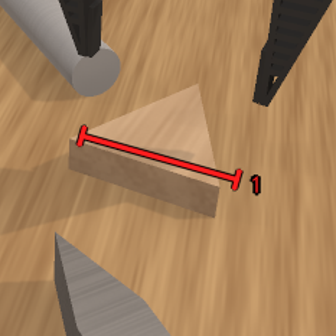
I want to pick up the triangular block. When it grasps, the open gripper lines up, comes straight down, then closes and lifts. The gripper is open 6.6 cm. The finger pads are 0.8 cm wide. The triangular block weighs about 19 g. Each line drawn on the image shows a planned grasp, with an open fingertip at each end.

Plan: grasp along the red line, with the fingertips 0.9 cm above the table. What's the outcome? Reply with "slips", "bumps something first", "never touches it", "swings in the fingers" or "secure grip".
secure grip
